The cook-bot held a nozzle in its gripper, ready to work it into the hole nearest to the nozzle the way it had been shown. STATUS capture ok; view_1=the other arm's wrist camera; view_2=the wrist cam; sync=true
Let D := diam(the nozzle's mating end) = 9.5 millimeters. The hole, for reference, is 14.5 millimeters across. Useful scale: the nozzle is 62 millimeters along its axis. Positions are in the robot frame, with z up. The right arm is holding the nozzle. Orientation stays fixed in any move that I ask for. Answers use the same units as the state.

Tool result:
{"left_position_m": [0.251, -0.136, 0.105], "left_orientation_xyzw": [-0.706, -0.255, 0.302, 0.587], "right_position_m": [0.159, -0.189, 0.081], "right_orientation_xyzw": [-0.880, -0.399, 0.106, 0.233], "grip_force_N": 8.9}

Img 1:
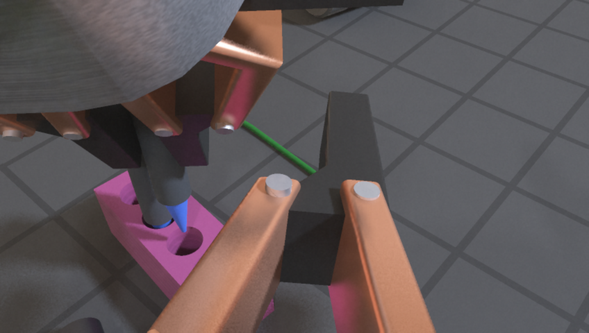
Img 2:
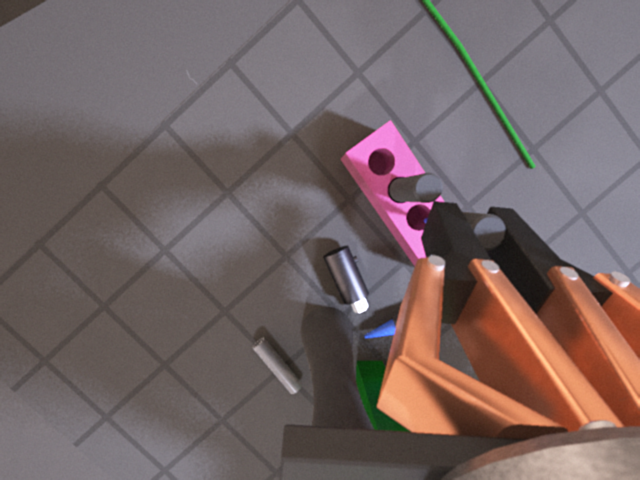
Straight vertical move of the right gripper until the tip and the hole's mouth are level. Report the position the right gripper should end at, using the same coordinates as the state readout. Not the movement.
[0.159, -0.189, 0.074]
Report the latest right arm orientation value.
[-0.880, -0.399, 0.106, 0.233]
